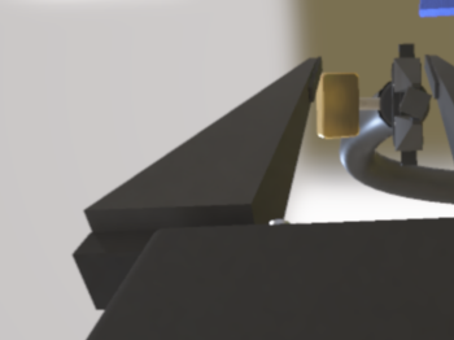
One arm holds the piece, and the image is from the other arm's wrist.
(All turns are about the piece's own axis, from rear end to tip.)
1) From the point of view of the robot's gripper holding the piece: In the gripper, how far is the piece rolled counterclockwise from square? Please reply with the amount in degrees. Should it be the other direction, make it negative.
23

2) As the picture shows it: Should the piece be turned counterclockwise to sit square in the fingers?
yes

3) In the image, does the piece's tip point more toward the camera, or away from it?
toward

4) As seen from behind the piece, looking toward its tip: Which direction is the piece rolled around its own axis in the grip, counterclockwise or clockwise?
counterclockwise
